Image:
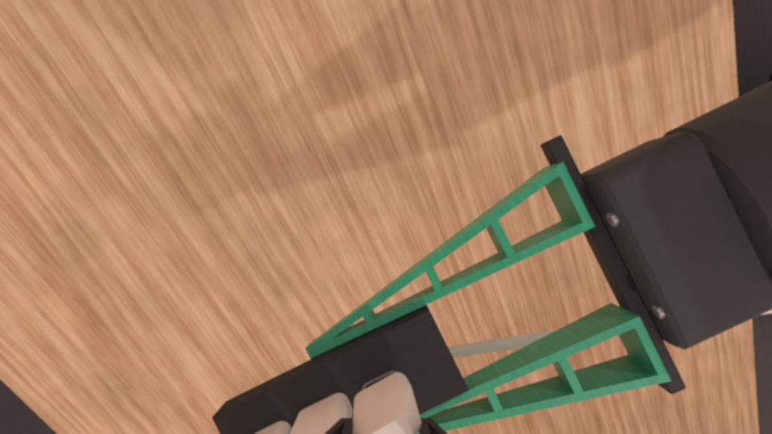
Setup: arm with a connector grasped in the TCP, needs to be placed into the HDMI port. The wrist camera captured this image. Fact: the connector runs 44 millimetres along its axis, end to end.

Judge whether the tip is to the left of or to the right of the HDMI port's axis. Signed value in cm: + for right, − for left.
0.0
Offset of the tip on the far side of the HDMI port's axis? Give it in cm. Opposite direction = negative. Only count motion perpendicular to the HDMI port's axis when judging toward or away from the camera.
0.0
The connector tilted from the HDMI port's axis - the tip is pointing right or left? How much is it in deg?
left, 2°
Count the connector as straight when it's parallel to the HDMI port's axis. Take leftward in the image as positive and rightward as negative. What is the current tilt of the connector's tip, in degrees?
2°
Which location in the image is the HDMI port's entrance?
[382, 385]
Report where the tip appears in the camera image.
[382, 386]
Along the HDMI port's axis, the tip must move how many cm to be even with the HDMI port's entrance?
0.1 cm
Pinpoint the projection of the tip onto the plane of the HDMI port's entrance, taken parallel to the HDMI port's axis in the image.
[382, 385]
